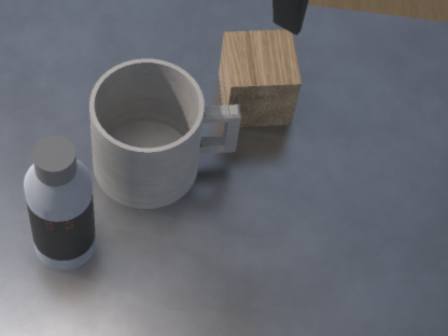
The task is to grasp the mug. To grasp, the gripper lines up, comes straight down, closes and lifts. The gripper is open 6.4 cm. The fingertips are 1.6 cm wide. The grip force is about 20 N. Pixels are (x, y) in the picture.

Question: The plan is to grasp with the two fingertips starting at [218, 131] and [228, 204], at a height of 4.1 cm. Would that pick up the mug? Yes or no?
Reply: No
